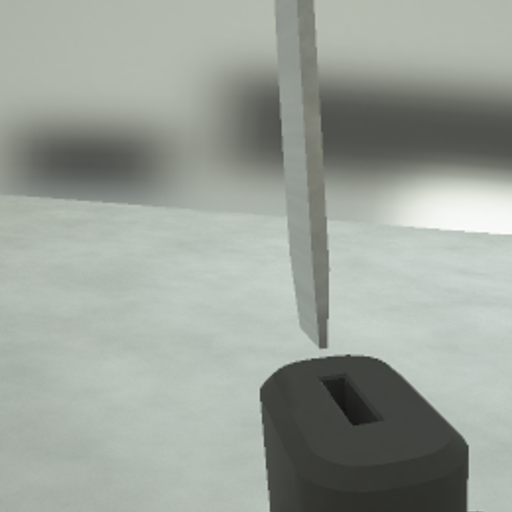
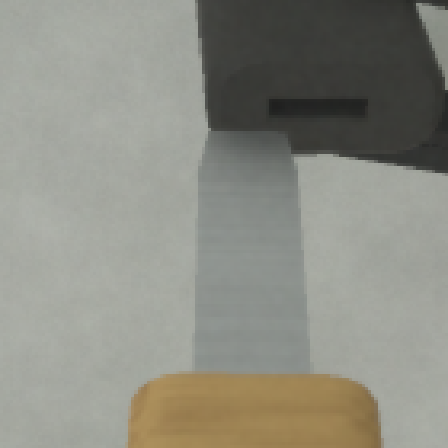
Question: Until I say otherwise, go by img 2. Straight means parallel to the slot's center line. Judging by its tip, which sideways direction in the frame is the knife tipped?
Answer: Right

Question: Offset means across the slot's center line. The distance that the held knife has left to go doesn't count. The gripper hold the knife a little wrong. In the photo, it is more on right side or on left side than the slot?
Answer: Left side

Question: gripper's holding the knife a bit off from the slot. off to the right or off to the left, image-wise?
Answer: to the left
